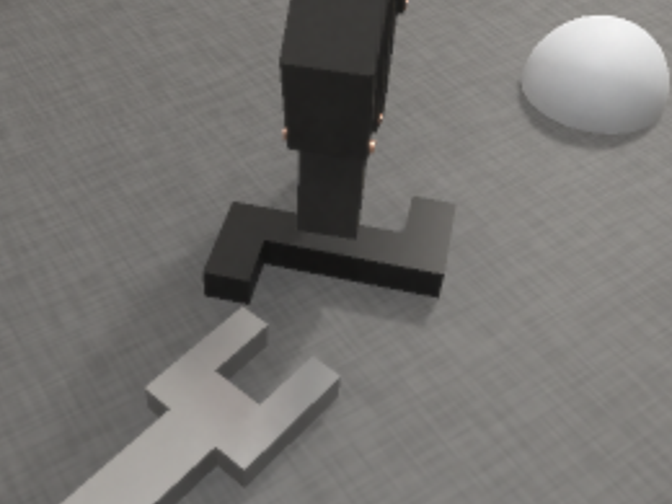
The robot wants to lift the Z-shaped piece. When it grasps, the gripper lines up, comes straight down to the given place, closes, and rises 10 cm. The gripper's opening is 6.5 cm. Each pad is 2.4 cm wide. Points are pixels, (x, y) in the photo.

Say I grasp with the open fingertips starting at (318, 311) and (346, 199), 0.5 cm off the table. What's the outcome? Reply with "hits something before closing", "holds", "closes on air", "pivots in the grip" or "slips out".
holds
